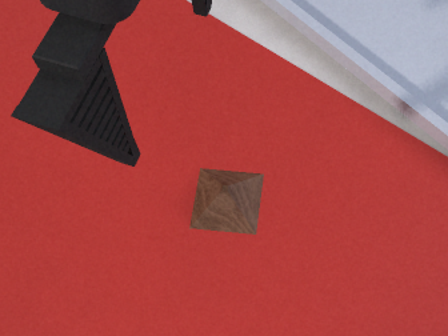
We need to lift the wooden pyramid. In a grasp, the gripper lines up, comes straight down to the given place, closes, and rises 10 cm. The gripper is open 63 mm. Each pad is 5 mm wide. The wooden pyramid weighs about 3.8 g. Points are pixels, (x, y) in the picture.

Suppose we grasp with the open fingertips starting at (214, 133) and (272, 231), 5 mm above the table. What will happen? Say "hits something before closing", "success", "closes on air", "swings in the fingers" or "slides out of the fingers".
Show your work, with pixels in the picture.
Way in: clear.
The fingers overlap it by 5 mm from their tips.
They meet a corner or a slope.
That's too steep for friction to hold.
Answer: slides out of the fingers
